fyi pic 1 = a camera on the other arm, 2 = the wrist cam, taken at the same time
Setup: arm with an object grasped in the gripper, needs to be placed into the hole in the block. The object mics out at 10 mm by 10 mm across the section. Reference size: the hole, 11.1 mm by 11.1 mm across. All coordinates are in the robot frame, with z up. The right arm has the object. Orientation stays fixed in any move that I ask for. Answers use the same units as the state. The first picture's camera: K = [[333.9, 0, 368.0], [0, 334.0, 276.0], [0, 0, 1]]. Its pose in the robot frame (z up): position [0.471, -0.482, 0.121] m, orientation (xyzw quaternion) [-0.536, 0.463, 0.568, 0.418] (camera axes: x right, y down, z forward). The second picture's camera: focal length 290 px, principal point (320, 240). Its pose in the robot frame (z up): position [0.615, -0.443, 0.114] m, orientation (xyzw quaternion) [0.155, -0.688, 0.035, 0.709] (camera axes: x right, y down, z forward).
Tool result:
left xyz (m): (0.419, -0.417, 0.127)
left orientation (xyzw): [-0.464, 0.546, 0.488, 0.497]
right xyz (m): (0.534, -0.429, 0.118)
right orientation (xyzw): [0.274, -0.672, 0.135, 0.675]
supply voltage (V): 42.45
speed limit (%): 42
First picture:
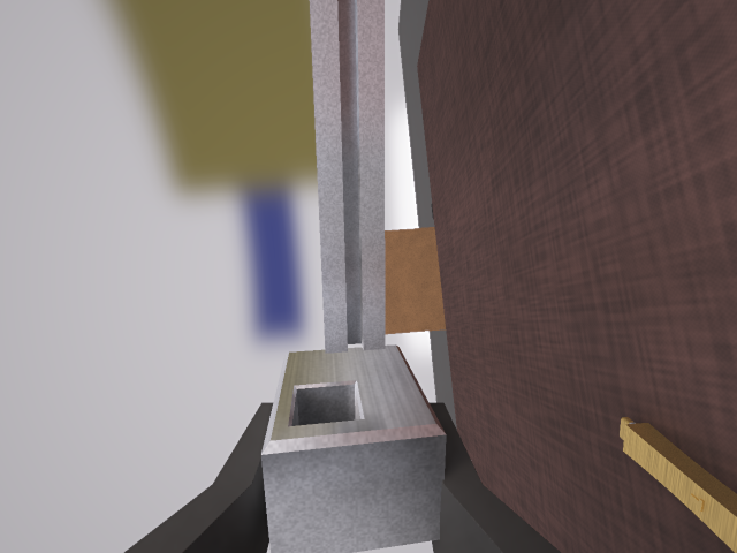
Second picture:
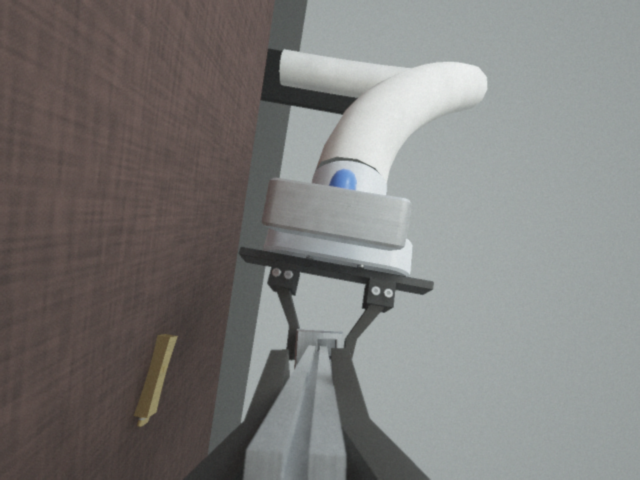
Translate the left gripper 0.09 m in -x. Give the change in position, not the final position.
(-0.090, 0.000, 0.000)
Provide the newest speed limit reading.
42%
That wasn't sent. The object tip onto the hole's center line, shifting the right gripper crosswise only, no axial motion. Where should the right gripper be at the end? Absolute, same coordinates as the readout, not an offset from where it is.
(0.534, -0.432, 0.123)
